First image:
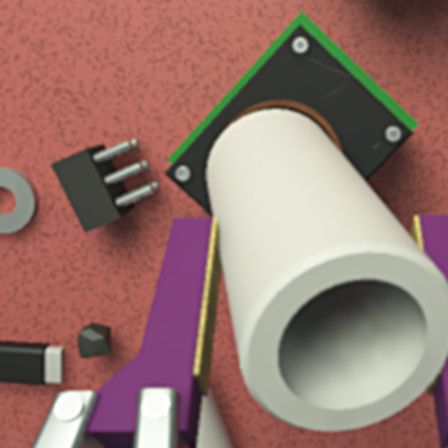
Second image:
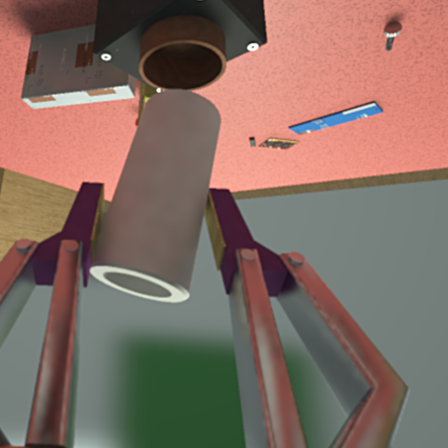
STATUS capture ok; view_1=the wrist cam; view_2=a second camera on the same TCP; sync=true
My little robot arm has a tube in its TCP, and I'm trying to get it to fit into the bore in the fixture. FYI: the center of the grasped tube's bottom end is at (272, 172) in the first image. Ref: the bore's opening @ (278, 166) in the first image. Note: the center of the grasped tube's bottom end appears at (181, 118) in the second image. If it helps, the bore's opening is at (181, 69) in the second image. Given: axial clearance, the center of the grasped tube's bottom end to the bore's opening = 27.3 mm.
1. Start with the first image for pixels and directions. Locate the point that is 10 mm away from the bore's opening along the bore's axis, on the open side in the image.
(276, 170)
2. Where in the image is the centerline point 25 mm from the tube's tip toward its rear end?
(288, 207)
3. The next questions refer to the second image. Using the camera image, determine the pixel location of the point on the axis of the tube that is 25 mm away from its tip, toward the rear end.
(170, 159)
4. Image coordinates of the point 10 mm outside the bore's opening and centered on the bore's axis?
(181, 86)
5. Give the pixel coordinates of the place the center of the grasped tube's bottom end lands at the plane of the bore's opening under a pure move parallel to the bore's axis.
(181, 71)
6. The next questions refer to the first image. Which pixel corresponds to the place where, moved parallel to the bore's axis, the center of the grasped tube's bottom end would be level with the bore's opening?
(278, 161)
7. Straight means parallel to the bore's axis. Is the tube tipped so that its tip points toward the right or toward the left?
Its tip points toward the left.
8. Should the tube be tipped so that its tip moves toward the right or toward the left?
Its tip should move toward the right.
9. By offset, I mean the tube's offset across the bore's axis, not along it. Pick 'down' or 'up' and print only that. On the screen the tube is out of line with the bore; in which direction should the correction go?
down
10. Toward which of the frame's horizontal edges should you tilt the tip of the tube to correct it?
Toward the bottom edge
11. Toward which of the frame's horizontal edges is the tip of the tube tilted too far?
Toward the top edge
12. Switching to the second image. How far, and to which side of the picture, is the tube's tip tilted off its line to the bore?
11° to the right
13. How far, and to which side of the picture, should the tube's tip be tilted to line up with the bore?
11° to the left
